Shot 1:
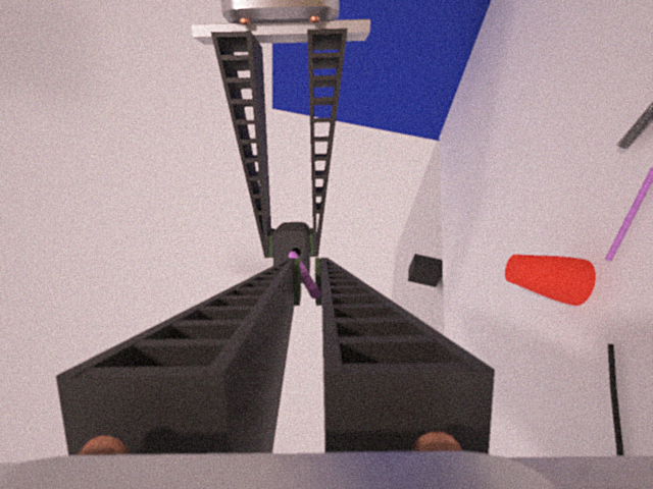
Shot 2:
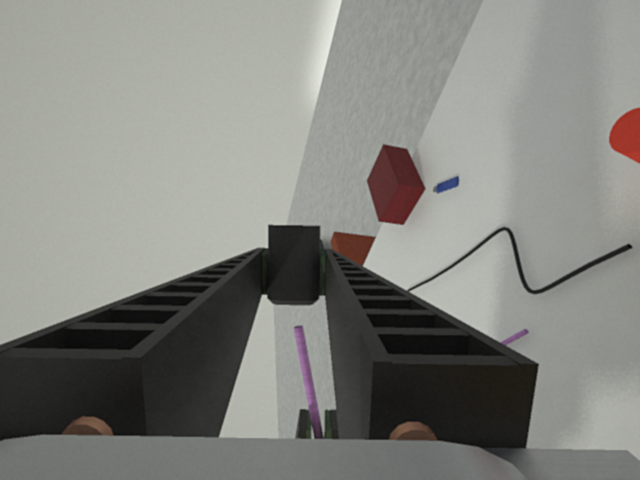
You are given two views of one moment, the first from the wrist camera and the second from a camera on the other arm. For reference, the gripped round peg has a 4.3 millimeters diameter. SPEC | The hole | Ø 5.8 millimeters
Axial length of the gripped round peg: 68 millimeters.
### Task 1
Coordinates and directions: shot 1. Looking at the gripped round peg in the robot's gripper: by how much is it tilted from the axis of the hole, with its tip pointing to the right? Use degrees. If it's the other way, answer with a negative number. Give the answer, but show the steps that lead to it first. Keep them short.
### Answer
Tip at (292, 255)
50 mm back along its center line: (307, 280)
If it were straight, that would be at (284, 277)
The difference has a component of 23.1 px to the right
At about 2.36 px/mm, that's 23.1 / 2.36 = 9.8 mm
Its back end leans asin(9.8 / 50) = 11° that way, so its tip points to the left
Answer: -11
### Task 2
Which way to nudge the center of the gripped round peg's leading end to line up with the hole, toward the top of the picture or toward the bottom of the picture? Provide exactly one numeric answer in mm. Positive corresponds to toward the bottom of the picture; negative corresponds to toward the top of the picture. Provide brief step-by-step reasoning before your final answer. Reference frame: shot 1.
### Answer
Tip at (292, 255), hole at (296, 252)
Gap along the axis ≈ 12.2 mm
Pushed straight in, it lands at (294, 251)
Its miss has a component of 1.0 px toward the top of the picture
Scale that way ≈ 1.67 px/mm
Offset = 1.0 / 1.67 = 0.6 mm
Answer: 0.6
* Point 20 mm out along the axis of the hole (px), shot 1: (293, 259)
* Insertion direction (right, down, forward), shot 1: [0.01, -0.18, 0.98]
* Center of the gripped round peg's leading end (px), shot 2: (298, 326)
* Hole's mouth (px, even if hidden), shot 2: (301, 299)
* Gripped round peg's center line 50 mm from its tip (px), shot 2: (318, 432)
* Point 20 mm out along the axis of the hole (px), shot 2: (300, 343)
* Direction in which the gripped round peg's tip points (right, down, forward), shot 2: [-0.18, -0.98, -0.07]
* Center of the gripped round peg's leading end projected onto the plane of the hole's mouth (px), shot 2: (298, 299)
